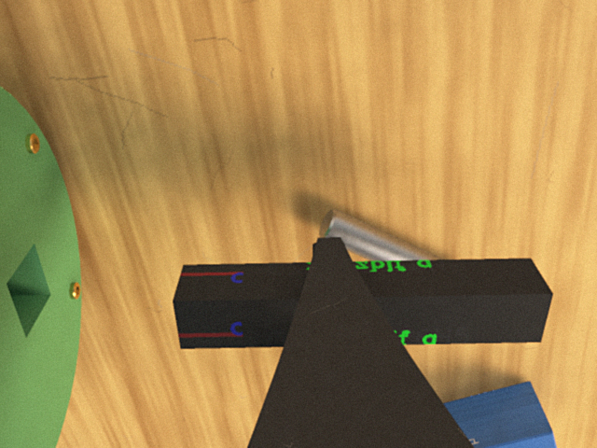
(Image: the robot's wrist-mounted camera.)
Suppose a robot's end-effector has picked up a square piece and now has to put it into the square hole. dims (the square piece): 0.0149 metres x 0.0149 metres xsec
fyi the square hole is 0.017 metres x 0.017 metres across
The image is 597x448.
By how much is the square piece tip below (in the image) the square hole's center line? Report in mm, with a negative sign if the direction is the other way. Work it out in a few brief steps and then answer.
Tip at [181, 306], square hole at [30, 289]
Gap along the axis ≈ 38.3 mm
Pushed straight in, it lands at [29, 308]
Its miss has a component of 19.2 px toward the bottom of the picture
Scale that way ≈ 4.02 px/mm
Offset = 19.2 / 4.02 = 4.8 mm
Final answer: 4.8
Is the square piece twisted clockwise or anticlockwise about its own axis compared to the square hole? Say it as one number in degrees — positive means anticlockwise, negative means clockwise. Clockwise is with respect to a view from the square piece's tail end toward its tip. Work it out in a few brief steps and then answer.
Across its tip, its midline runs from [178, 282] to [185, 328]
Matched to the square hole, that would run from [177, 282] to [185, 328]
So it's rolled about 1° clockwise
Final answer: -1
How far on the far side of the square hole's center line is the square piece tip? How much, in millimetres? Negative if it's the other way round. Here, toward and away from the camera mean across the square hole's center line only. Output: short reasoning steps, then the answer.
Tip at [181, 306], square hole at [30, 289]
Gap along the axis ≈ 38.3 mm
Pushed straight in, it lands at [29, 308]
Its miss has a component of 0.3 px nearer to the camera
Scale that way ≈ 1.88 px/mm
Offset = 0.3 / 1.88 = 0.2 mm
Final answer: -0.2
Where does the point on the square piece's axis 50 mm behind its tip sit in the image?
[381, 302]
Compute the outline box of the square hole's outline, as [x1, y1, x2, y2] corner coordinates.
[6, 243, 50, 338]
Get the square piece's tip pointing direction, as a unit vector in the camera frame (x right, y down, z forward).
[-1.00, 0.02, 0.01]
